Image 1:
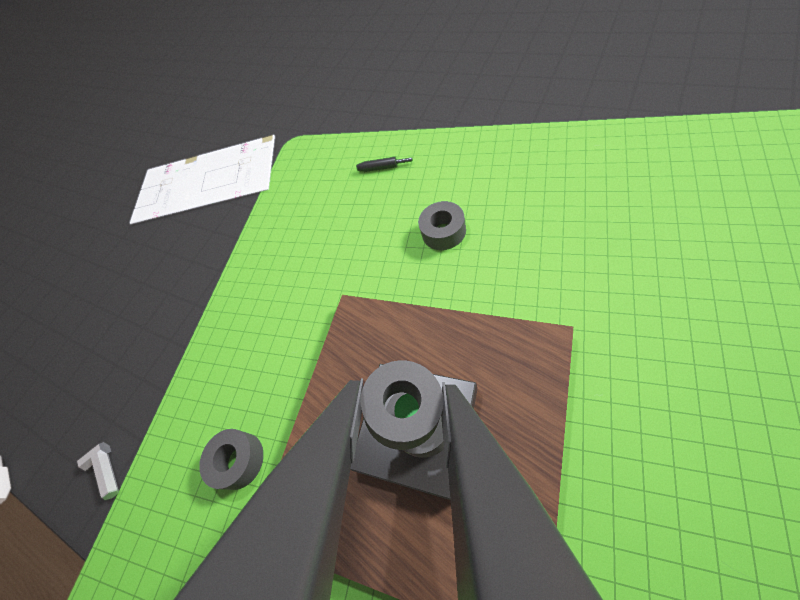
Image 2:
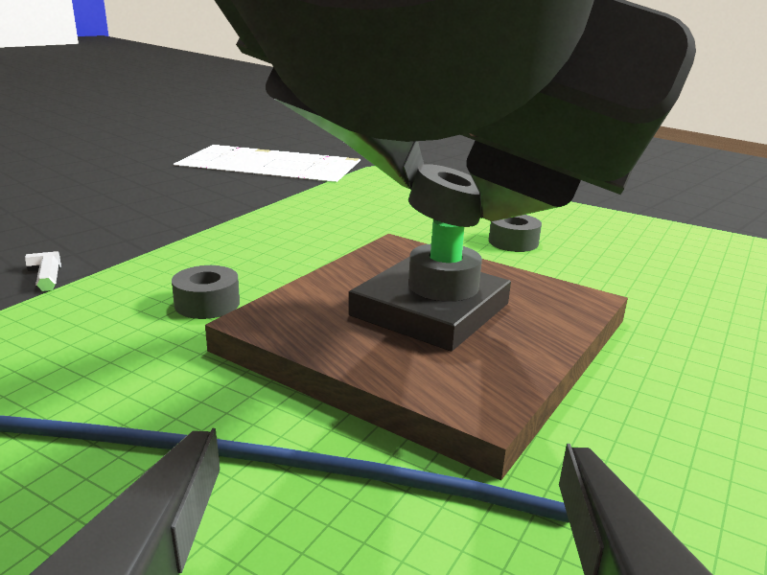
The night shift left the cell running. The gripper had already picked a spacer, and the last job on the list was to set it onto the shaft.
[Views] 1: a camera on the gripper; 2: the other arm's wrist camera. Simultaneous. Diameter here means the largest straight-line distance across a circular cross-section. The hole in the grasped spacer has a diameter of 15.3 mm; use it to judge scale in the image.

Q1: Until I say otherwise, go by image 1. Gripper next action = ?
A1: Swing the spacer's upper end 14° left and 4° down in the image, pivoting on its leading end. Shift the spacer 2.6 mm right and 1.3 mm up in the image. Then slide it straight on.
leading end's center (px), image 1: (401, 409)
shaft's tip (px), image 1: (409, 409)
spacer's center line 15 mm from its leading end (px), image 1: (402, 398)
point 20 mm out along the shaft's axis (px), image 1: (399, 397)
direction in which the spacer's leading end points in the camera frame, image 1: [-0.01, 0.53, 0.85]
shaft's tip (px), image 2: (448, 221)
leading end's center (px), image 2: (443, 210)
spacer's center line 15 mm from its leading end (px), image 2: (454, 179)
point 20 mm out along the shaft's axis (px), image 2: (452, 177)
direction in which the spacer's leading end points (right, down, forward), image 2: [-0.28, 0.86, 0.44]
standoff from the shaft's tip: 5.0 mm
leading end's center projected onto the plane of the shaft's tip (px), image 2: (442, 221)
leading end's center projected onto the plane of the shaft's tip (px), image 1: (404, 412)
